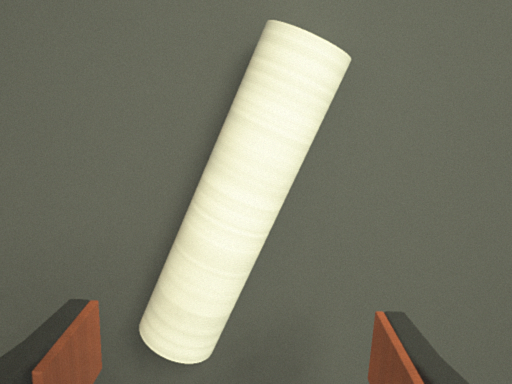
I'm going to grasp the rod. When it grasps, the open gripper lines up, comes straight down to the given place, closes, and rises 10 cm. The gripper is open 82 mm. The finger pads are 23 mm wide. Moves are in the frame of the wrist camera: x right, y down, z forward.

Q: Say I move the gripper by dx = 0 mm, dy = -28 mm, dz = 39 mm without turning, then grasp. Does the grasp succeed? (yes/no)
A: yes

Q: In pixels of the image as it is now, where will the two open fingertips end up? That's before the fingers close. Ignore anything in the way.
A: [138, 230] and [344, 238]

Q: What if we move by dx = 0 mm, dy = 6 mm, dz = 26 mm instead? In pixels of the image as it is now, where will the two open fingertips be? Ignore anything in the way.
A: [127, 325] and [351, 334]

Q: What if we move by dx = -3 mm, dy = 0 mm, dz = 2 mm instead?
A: [94, 332] and [360, 342]

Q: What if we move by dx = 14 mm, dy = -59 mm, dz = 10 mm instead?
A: [155, 143] and [405, 153]

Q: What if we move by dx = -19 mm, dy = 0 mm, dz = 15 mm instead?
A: [61, 319] and [302, 328]

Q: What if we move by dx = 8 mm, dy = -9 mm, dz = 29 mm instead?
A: [150, 283] and [369, 291]

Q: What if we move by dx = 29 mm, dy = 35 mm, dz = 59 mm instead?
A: [215, 366] and [398, 373]
